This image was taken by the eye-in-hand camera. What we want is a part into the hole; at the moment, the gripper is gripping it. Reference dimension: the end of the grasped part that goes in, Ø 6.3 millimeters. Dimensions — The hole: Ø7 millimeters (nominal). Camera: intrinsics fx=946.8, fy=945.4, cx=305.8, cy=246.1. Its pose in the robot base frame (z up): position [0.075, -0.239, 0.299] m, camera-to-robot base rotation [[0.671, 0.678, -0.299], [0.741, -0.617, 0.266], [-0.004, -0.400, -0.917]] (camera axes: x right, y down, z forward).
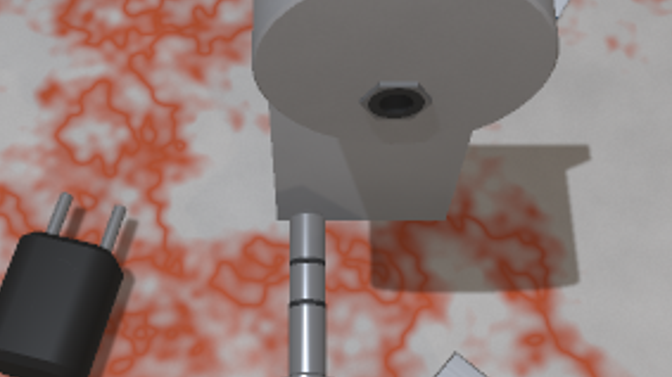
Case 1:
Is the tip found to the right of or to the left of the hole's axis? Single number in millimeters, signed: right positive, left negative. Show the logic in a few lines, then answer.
Tip at (307,214), hole at (396,103)
Gap along the axis ≈ 29.5 mm
Pushed straight in, it lands at (307,75)
Its miss has a component of 88.0 px left
Scale that way ≈ 5.12 px/mm
Offset = 88.0 / 5.12 = 17.2 mm
So: -17.2

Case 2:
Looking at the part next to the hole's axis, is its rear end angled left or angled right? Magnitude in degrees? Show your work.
Tip at (307,214)
20 mm back along its center line: (307,323)
If it were straight, that would be at (307,320)
The difference has a component of 0.8 px left
At about 5.85 px/mm, that's 0.8 / 5.85 = 0.1 mm
Its rear end leans asin(0.1 / 20) = 0° that way
So: 0°

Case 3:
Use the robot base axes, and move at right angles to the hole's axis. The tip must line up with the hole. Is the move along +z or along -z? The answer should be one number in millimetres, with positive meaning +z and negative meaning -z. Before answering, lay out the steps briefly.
Move right ≈ 17.2 mm, along [0.67, 0.74, 0.05]
Move to the far side ≈ 11.1 mm, along [0.04, 0.04, -1.00]
z: 17.2 × 0.05 + 11.1 × -1.0 = -10.2 mm
So: -10.2

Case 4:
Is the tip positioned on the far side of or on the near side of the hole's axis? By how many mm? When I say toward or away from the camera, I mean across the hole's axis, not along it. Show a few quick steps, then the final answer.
Tip at (307,214), hole at (396,103)
Gap along the axis ≈ 29.5 mm
Pushed straight in, it lands at (307,75)
Its miss has a component of 31.2 px to the near side
Scale that way ≈ 2.81 px/mm
Offset = 31.2 / 2.81 = 11.1 mm
So: 11.1 mm to the near side

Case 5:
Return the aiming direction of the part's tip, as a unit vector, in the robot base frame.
[-0.74, 0.67, 0.08]

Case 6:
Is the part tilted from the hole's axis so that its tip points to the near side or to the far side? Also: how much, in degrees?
5° to the near side

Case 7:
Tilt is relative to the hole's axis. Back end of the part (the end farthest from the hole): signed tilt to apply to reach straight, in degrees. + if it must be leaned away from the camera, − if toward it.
-5°

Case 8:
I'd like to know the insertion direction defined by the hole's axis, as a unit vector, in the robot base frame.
[-0.74, 0.67, 0.00]

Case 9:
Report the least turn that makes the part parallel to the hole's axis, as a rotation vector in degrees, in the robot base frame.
[-3, -4, 0]
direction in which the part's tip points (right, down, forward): [0.00, -0.95, 0.32]
